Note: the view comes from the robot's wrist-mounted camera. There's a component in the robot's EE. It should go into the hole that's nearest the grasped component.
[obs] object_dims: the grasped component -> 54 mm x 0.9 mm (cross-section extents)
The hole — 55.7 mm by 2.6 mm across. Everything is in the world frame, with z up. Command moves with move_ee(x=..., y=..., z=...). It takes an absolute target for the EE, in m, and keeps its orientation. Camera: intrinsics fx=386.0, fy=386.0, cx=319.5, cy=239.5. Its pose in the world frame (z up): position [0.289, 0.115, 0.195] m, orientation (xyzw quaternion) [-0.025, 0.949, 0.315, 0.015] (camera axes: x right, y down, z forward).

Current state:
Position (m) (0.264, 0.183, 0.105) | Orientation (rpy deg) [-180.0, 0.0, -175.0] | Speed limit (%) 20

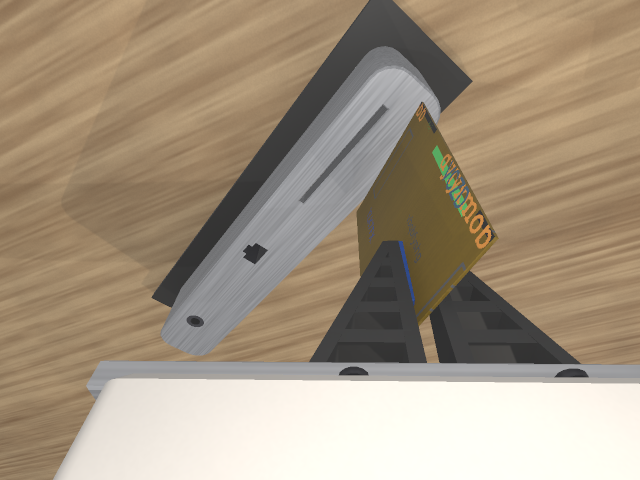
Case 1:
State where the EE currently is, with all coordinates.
(0.264, 0.183, 0.105)
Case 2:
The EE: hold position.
move_ee(x=0.264, y=0.183, z=0.105)
